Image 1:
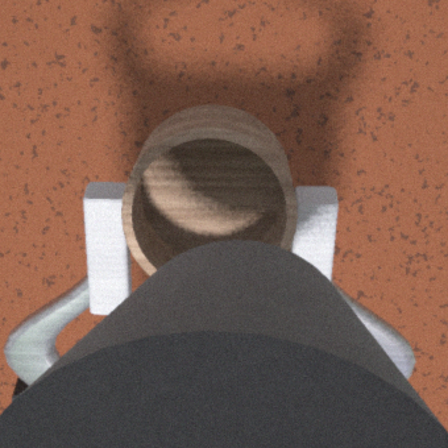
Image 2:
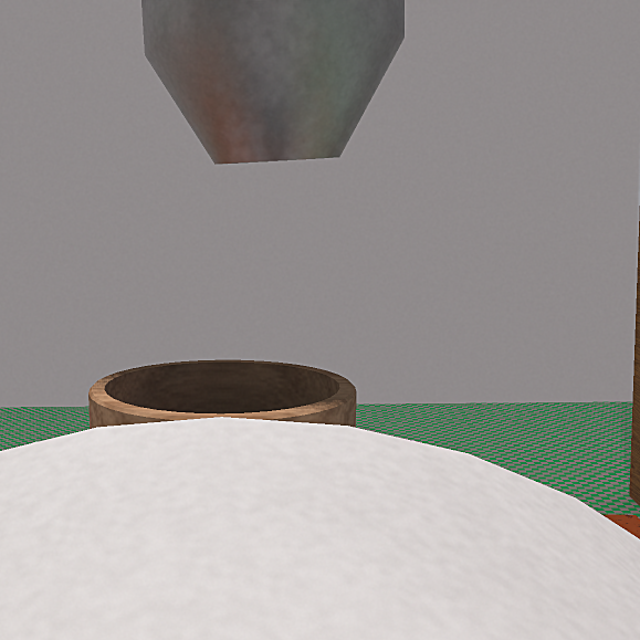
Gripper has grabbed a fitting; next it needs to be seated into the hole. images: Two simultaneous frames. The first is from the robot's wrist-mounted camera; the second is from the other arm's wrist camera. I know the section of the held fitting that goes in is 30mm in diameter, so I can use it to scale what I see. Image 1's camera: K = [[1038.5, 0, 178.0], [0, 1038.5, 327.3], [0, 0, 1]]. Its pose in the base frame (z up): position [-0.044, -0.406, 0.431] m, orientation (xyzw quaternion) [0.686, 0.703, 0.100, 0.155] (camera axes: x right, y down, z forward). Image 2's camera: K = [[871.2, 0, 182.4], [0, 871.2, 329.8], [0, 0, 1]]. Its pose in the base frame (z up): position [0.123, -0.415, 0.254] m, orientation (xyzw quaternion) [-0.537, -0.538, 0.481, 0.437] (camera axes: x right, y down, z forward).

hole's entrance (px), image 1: (208,216)
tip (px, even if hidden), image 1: (242,302)
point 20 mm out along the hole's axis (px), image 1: (206,243)
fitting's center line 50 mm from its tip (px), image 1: (230,435)
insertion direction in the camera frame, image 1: [0.05, -0.35, 0.93]
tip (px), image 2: (276,160)
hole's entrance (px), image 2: (221,384)
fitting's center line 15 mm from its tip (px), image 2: (272,29)
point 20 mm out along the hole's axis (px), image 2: (219,234)
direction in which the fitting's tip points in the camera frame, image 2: [0.06, 0.98, 0.18]
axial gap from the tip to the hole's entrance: 29 mm
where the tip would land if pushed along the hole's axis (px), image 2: (276,398)
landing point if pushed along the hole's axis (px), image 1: (241,255)
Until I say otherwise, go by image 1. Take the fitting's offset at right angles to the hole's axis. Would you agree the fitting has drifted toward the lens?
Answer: No
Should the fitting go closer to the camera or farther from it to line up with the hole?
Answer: Closer
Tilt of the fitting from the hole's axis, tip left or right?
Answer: right
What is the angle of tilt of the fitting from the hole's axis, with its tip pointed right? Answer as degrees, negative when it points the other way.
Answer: 2.1
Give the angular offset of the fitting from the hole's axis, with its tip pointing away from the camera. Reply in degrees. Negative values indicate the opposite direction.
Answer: -1.6
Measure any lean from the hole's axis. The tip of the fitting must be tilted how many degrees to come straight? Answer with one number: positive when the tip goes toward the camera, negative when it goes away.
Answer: -1.6°
